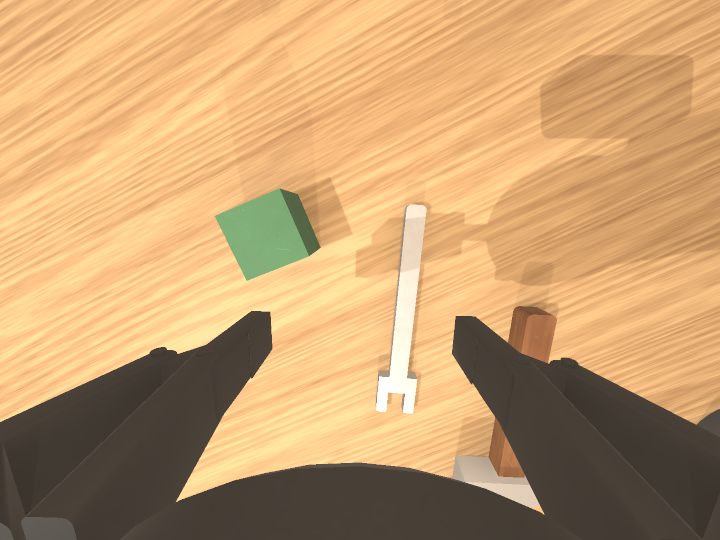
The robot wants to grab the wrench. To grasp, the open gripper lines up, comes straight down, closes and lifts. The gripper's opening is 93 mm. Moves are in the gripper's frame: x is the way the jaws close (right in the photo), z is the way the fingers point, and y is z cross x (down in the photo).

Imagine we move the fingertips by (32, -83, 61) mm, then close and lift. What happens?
The fingers miss it, and close on air.

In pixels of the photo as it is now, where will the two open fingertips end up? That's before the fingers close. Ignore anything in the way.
(343, 177) and (482, 180)
